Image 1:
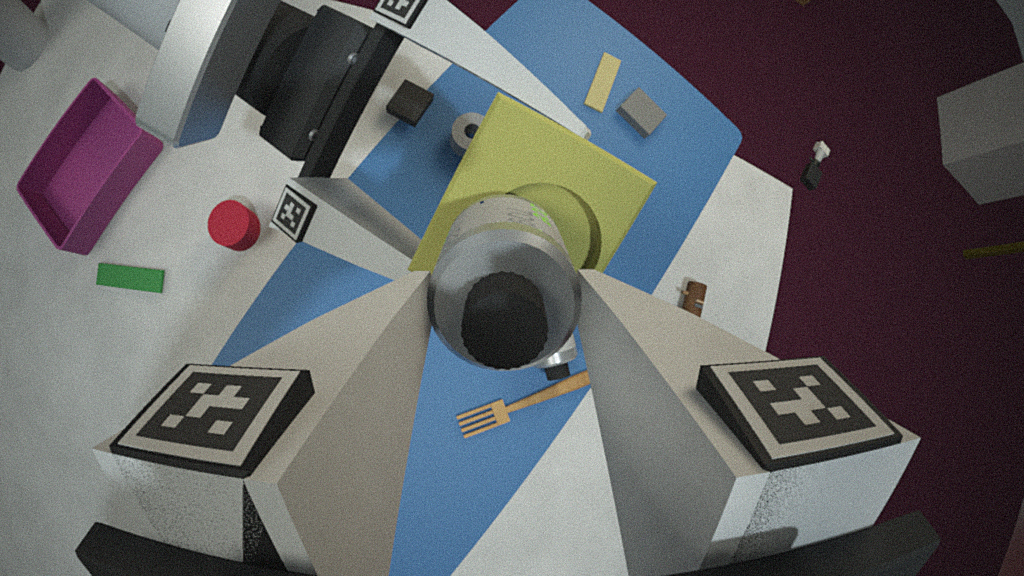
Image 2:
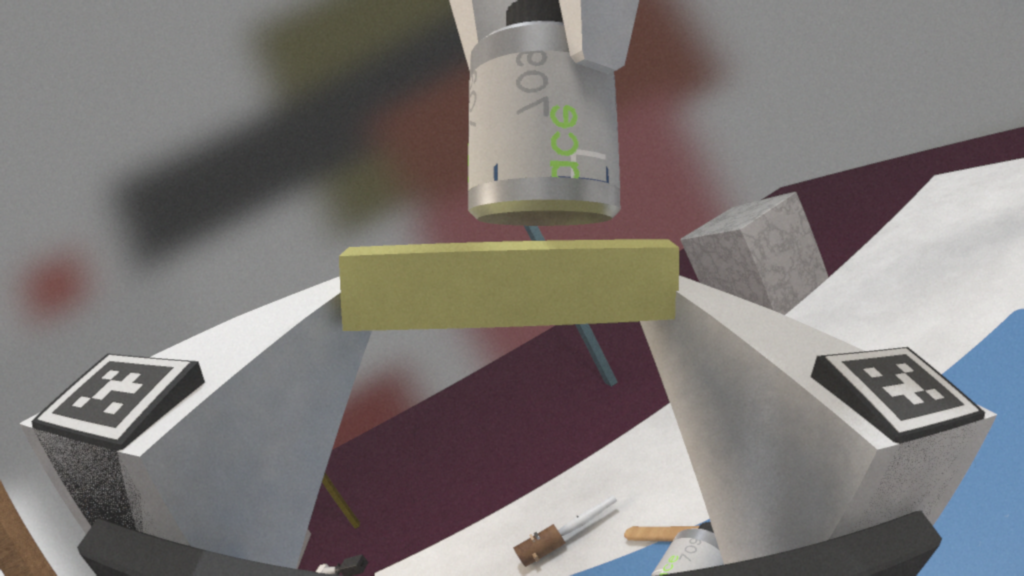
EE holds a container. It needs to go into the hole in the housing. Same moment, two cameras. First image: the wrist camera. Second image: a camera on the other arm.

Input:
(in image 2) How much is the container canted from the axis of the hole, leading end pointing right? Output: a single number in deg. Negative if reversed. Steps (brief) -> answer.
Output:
Leading end at (544, 219)
50 mm back along its center line: (540, 32)
If it were straight, that would be at (537, 28)
The difference has a component of 3.4 px right
At about 3.87 px/mm, that's 3.4 / 3.87 = 0.9 mm
Its rear end leans asin(0.9 / 50) = 1° that way, so its leading end points left
Answer: -1
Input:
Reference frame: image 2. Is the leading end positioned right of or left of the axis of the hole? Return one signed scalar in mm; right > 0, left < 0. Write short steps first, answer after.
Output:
Leading end at (544, 219), hole at (516, 244)
Gap along the axis ≈ 5.7 mm
Pushed straight in, it lands at (545, 242)
Its miss has a component of 28.5 px right
Scale that way ≈ 4.0 px/mm
Offset = 28.5 / 4.0 = 7.1 mm
Answer: 7.1
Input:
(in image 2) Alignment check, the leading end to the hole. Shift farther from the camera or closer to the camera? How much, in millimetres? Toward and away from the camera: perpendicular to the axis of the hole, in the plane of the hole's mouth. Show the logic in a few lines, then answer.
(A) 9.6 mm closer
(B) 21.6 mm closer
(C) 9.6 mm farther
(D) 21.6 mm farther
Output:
Image 2: leading end at (544, 219), hole at (516, 244)
Image 1: leading end at (503, 249), hole at (540, 243)
Let g be the gap along the axis, d the offset away from image 2's camera, and s the offset to the right in image 2
s ≈ 7.1 mm
In image 2 it looks 5.8 mm out along the axis: 1.0 g - 0.02 d = 5.8
In image 1 it looks -0.4 mm out along the axis: 0.26 g + 0.69 d + 0.67 s = -0.4
Solving: g = 5.6 mm, d = -9.6 mm
Answer: C
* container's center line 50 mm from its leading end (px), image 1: (504, 319)
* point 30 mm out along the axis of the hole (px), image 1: (546, 272)
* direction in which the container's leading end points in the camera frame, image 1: [-0.02, -0.38, 0.93]
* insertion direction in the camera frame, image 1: [0.01, -0.34, 0.94]
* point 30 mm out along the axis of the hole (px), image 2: (513, 131)
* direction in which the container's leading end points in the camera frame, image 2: [0.01, 1.00, 0.03]
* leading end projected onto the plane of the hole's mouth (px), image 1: (504, 245)
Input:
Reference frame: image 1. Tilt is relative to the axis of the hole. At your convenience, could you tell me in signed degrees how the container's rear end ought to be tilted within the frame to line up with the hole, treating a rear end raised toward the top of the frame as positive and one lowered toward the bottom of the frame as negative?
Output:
+2°
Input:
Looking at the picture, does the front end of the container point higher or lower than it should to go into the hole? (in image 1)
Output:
higher
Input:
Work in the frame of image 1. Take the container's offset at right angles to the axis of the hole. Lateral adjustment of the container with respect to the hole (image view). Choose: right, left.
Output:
Right
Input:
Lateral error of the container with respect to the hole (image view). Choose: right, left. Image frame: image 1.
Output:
Left
